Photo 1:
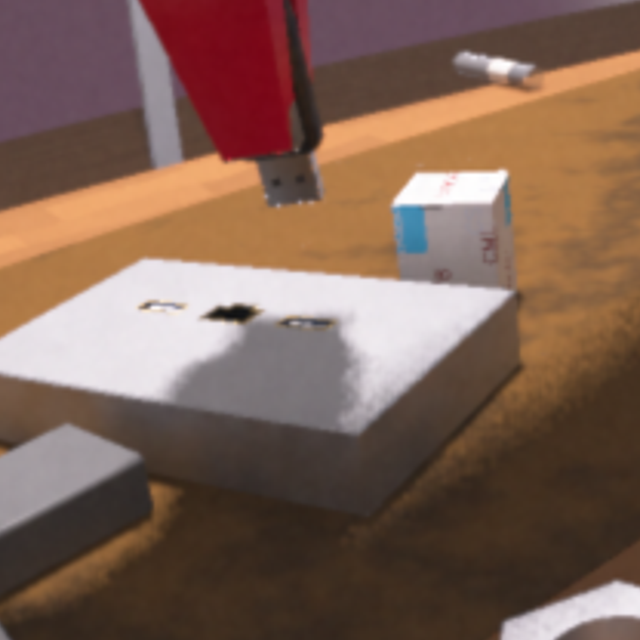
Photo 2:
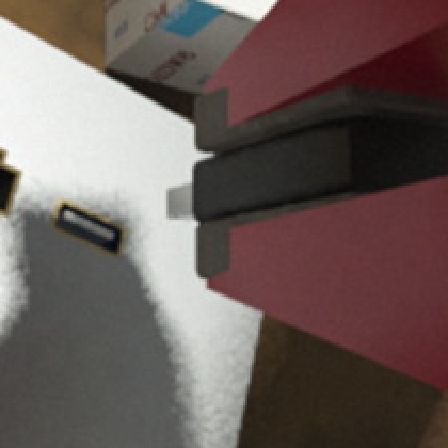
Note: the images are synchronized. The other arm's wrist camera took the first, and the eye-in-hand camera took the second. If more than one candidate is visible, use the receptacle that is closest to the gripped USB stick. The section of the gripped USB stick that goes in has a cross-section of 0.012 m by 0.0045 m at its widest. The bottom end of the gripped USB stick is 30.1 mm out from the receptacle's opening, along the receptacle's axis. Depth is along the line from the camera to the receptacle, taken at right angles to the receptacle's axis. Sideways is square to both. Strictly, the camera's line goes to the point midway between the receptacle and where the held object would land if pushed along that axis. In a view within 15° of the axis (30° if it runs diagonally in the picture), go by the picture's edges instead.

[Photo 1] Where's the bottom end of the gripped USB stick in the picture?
[296, 200]
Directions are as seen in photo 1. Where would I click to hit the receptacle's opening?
[305, 323]
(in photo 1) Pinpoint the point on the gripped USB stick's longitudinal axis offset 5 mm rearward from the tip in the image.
[291, 179]
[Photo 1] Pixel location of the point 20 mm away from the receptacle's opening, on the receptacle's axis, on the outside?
[294, 238]
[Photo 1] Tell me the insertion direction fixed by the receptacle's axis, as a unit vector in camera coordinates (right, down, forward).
[0.09, 0.93, 0.34]
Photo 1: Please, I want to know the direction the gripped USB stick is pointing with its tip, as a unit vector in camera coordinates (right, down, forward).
[0.18, 0.86, 0.48]
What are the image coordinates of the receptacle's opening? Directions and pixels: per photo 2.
[89, 228]
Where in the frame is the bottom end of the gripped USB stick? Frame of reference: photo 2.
[201, 206]
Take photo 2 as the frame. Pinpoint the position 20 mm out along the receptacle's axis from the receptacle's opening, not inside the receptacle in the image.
[148, 196]
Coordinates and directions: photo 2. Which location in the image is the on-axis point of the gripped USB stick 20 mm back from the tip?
[277, 188]
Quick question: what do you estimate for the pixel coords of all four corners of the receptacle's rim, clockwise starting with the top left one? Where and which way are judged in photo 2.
[61, 201], [123, 230], [117, 255], [54, 227]
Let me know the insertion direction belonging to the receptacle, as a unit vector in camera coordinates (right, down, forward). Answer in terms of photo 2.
[-0.58, 0.18, 0.80]
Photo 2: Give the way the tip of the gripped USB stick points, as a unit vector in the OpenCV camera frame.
[-0.52, 0.01, 0.85]
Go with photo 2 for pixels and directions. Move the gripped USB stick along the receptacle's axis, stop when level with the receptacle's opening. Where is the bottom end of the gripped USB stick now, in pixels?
[106, 253]
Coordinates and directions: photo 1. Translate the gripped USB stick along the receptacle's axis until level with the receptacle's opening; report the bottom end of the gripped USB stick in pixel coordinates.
[314, 329]
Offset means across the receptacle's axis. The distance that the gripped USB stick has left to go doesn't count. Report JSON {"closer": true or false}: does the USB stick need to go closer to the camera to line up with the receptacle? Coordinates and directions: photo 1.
{"closer": false}
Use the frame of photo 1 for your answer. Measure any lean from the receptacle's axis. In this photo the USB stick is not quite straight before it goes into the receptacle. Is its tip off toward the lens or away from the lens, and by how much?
Away from the lens, 8.2°
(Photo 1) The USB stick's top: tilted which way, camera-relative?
Toward the camera.
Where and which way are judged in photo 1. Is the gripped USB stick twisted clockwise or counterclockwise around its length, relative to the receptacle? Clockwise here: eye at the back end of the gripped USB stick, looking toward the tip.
counterclockwise
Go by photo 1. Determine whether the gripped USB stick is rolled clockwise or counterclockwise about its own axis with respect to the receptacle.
counterclockwise
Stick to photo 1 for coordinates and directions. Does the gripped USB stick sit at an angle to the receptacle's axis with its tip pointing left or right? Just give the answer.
right
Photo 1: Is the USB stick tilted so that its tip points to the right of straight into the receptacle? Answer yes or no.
yes
